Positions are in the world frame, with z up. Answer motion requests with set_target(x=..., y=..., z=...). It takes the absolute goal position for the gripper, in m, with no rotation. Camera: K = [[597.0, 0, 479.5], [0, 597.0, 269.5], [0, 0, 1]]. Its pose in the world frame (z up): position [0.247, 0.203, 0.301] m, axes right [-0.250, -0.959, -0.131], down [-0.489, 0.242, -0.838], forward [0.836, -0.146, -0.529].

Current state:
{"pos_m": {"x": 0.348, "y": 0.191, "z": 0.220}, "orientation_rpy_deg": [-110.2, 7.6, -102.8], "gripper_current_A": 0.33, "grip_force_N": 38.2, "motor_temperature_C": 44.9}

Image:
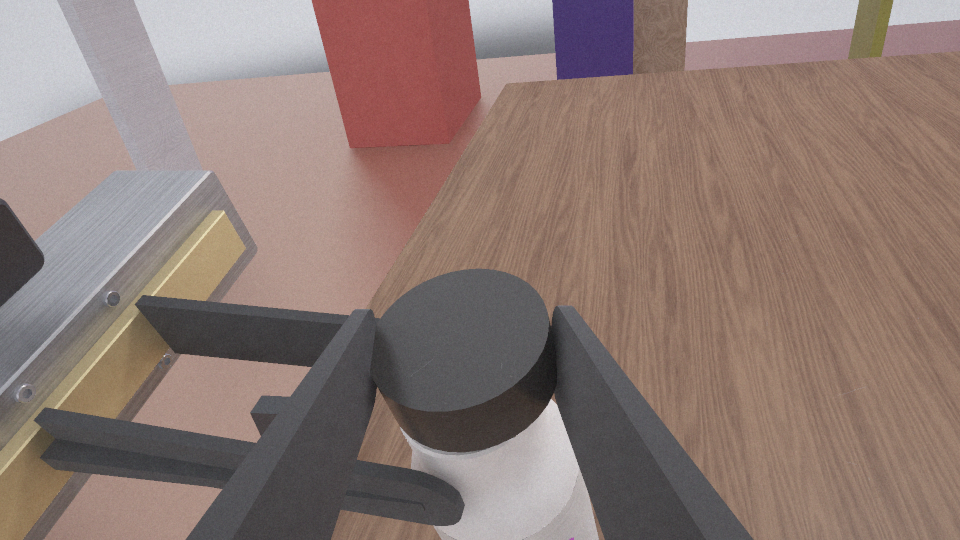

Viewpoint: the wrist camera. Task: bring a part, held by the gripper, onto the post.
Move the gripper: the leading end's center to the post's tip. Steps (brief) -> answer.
Now at {"x": 0.348, "y": 0.191, "z": 0.220}
Move by {"x": 0.002, "y": 0.002, "z": -0.006}
x: 0.348 + 0.002 = 0.350
y: 0.191 + 0.002 = 0.193
z: 0.220 - 0.006 = 0.214
Answer: set_target(x=0.350, y=0.193, z=0.214)
